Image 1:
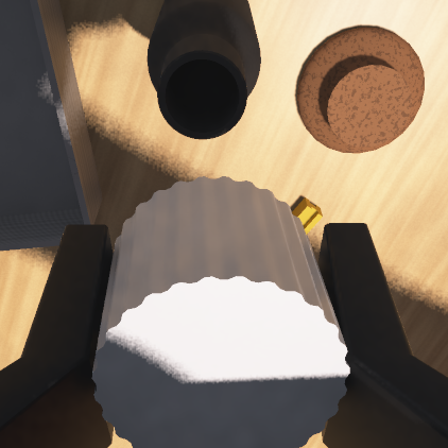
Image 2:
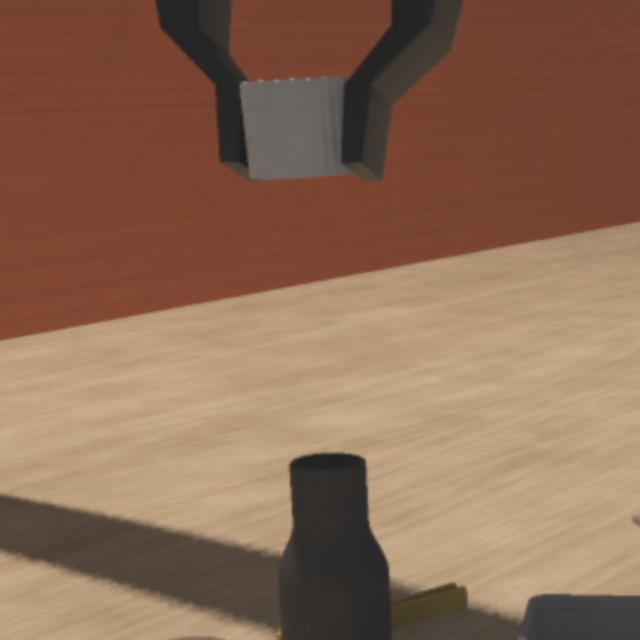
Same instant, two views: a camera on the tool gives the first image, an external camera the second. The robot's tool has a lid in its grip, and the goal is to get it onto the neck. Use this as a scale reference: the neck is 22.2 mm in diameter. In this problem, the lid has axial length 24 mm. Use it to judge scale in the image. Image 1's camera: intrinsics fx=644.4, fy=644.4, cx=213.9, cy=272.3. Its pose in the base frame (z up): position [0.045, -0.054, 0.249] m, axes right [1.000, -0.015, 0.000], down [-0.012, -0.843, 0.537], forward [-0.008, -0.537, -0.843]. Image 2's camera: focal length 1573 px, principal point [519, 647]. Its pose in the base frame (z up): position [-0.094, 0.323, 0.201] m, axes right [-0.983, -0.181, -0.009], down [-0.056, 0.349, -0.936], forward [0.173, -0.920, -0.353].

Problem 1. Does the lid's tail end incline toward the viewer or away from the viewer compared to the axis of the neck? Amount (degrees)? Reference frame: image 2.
1° away
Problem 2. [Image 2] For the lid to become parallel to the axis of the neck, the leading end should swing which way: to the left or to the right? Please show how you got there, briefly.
Leading end at [302, 174]
20 mm back along its center line: [295, 96]
If it were straight, that would be at [298, 96]
The difference has a component of 3.3 px to the left
At about 3.79 px/mm, that's 3.3 / 3.79 = 0.9 mm
Its tail end leans asin(0.9 / 20) = 3° that way, so its leading end points to the right
So: Left
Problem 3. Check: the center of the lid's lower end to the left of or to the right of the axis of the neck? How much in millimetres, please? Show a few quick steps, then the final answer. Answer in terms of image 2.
Leading end at [302, 174], neck at [327, 461]
Gap along the axis ≈ 79.2 mm
Pushed straight on, it lands at [318, 460]
Its miss has a component of 9.0 px to the left
Scale that way ≈ 3.5 px/mm
Offset = 9.0 / 3.5 = 2.6 mm
So: 2.6 mm left
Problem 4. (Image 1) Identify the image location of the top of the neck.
[202, 97]
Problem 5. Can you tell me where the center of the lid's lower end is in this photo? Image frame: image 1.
[212, 268]
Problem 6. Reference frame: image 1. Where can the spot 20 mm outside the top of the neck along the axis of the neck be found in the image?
[200, 125]
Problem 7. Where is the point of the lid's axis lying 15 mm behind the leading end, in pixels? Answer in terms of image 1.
[217, 332]
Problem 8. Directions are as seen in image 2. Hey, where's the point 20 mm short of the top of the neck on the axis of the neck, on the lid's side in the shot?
[323, 392]
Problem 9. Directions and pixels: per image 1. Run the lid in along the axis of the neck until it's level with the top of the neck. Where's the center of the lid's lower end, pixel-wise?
[213, 96]
